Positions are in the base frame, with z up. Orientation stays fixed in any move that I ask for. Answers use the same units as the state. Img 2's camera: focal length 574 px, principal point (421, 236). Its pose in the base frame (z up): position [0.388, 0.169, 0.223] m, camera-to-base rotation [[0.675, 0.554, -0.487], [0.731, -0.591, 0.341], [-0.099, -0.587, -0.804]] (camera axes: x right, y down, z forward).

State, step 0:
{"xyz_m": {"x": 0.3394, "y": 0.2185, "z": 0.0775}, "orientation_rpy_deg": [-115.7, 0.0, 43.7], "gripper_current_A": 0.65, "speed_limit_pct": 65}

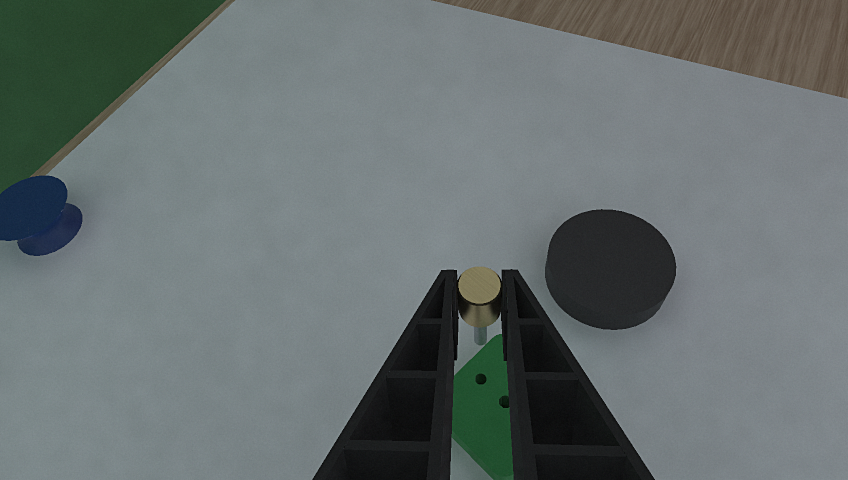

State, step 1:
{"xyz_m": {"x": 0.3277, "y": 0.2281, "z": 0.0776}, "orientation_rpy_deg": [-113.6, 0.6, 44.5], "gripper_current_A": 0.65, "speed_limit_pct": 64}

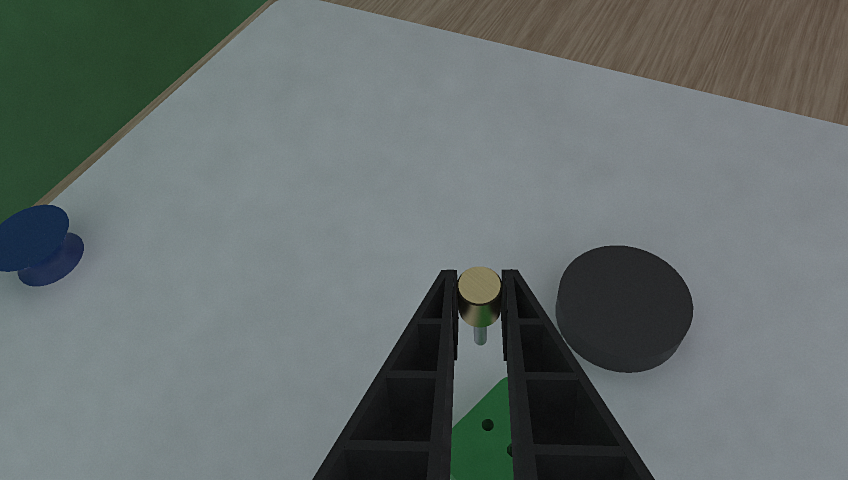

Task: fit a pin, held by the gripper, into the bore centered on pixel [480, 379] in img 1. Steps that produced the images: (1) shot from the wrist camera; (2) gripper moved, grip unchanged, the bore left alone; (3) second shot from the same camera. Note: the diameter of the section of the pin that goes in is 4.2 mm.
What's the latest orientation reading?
[-113.6, 0.6, 44.5]

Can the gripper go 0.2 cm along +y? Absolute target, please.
{"x": 0.3277, "y": 0.2301, "z": 0.0776}

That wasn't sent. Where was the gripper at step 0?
{"x": 0.3394, "y": 0.2185, "z": 0.0775}
